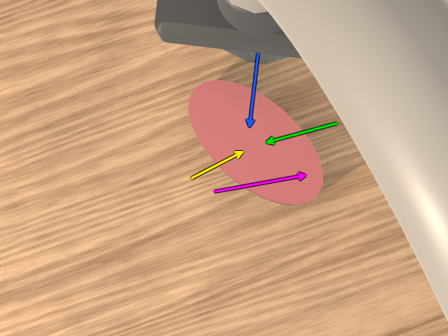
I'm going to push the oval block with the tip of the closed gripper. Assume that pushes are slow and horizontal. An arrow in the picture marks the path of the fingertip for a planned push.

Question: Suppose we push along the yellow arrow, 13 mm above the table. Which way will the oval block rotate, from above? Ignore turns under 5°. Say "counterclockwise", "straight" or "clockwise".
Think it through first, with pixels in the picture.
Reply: The push goes from [191, 178] to [241, 152].
In the picture, it goes mostly right.
The center of mass is at [255, 144].
The push's line passes through the center of mass.
Pushing right, through the center of mass, slides it with almost no turn.
Answer: straight
